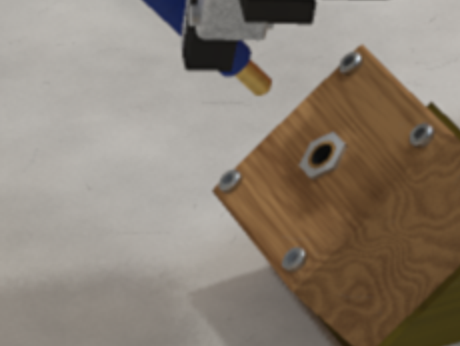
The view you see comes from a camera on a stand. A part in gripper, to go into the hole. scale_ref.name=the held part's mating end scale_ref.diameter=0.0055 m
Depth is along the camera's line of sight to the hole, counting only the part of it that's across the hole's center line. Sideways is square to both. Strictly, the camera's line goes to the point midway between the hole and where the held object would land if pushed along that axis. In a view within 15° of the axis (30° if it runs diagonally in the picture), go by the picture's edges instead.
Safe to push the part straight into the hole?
No. Shift the part 1.8 mm toward the bottom of the picture and 0.6 mm to the far side. Then slide it straight in.
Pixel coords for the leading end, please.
(264, 88)
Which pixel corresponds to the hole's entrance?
(321, 154)
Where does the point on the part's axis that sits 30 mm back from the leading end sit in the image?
(183, 11)
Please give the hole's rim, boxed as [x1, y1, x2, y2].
[311, 143, 332, 165]
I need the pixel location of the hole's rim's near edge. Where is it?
(327, 159)
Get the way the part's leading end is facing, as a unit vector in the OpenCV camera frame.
[0.53, 0.51, 0.68]
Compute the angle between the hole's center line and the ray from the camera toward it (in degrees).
53.6 degrees
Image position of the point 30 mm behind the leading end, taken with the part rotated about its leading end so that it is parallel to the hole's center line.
(184, 10)
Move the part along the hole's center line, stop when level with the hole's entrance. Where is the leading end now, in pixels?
(327, 150)
